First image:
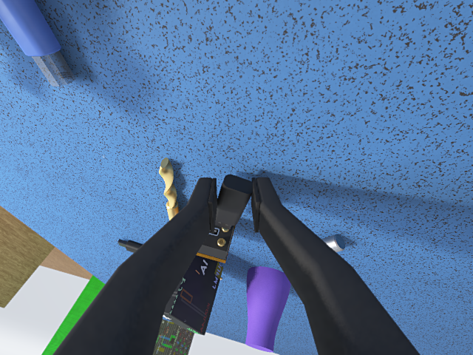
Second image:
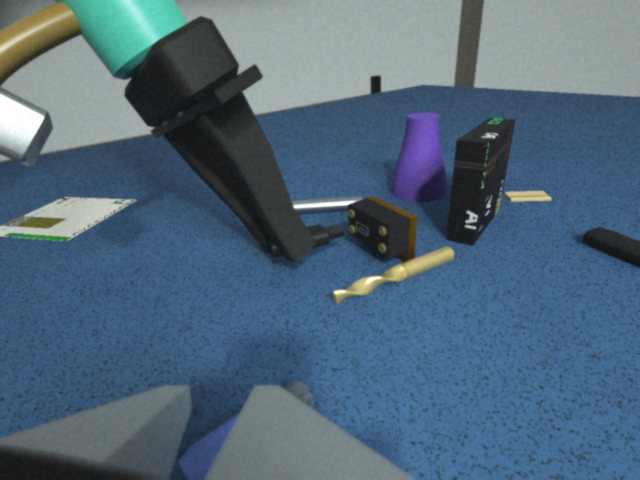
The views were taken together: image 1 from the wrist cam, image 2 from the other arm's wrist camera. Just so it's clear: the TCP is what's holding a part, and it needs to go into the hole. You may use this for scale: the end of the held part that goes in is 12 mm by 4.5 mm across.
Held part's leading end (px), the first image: (222, 224)
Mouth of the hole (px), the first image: (210, 230)
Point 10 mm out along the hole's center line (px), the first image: (210, 223)
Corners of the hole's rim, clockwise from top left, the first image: (203, 225), (218, 229), (216, 235), (201, 230)
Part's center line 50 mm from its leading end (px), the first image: (238, 184)
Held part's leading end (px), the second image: (340, 230)
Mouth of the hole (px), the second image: (362, 228)
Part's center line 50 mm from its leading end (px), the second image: (270, 246)
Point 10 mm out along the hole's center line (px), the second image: (350, 232)
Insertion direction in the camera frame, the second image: [0.86, -0.29, 0.41]
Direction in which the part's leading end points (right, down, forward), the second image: [0.93, -0.23, 0.30]
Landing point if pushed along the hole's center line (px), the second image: (354, 225)
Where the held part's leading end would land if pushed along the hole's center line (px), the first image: (221, 232)
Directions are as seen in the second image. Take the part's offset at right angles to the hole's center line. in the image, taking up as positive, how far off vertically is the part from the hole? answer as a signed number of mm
+3.9 mm
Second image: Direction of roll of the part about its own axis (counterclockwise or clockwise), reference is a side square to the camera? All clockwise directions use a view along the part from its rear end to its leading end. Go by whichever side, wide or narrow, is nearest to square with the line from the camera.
Clockwise
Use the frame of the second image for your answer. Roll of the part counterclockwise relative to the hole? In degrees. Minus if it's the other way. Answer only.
+0.4
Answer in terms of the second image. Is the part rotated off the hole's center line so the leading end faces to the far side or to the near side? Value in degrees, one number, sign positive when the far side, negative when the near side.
-6.8
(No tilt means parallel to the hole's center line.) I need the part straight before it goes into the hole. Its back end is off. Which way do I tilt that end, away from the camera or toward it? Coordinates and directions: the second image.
Toward the camera.
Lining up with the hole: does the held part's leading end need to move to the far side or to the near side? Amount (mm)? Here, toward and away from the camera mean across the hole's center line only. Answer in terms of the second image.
Near side, 8.4 mm
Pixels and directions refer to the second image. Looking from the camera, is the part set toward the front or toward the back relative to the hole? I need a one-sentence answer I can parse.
It is set toward the back.
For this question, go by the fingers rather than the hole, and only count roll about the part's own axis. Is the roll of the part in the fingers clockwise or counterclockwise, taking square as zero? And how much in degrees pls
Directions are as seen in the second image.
Clockwise, 14.0°
